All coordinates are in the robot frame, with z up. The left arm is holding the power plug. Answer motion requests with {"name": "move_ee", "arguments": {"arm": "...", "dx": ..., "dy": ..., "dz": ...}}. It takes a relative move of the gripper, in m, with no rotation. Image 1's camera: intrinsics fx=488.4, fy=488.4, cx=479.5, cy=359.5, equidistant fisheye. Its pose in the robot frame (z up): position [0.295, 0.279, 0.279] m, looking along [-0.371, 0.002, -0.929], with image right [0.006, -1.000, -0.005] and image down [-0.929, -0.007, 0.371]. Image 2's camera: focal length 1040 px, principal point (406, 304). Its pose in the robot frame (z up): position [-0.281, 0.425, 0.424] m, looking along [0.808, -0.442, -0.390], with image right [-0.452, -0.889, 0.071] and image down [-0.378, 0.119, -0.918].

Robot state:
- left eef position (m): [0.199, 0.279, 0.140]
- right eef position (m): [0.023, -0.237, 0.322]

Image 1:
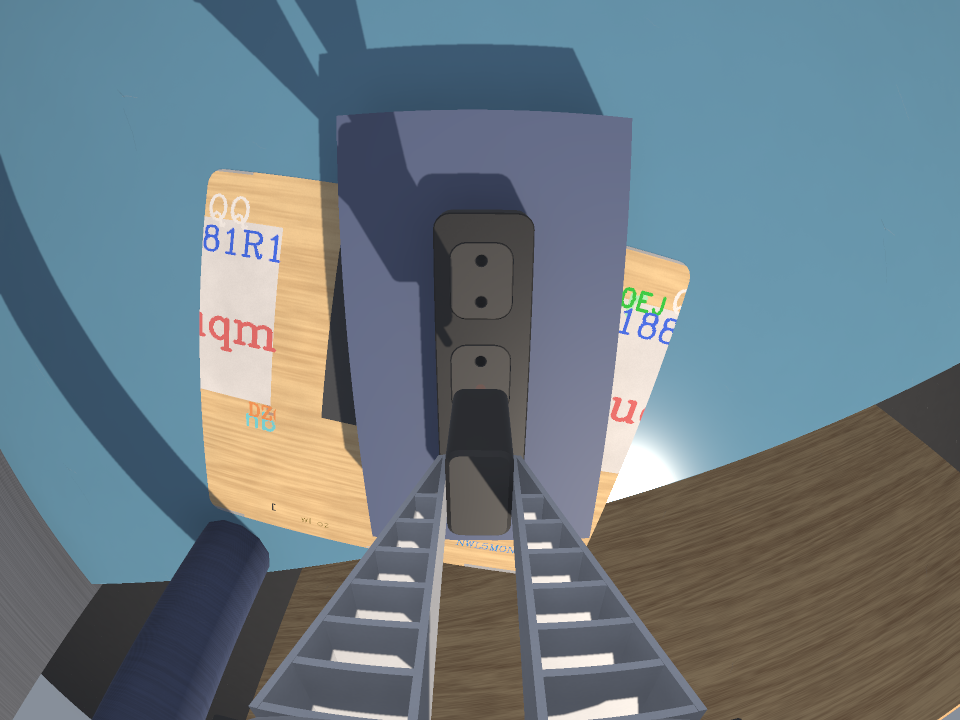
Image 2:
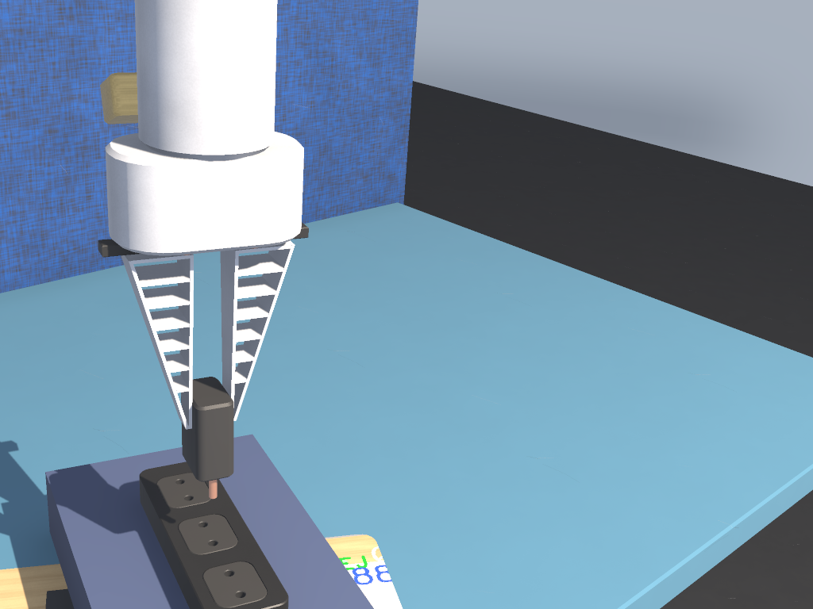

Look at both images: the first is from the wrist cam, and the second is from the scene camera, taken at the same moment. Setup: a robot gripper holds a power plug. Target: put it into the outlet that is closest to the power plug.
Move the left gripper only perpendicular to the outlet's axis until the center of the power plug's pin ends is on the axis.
{"name": "move_ee", "arguments": {"arm": "left", "dx": 0.000, "dy": 0.000, "dz": 0.000}}
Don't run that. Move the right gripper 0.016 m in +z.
{"name": "move_ee", "arguments": {"arm": "right", "dx": 0.000, "dy": 0.000, "dz": 0.016}}
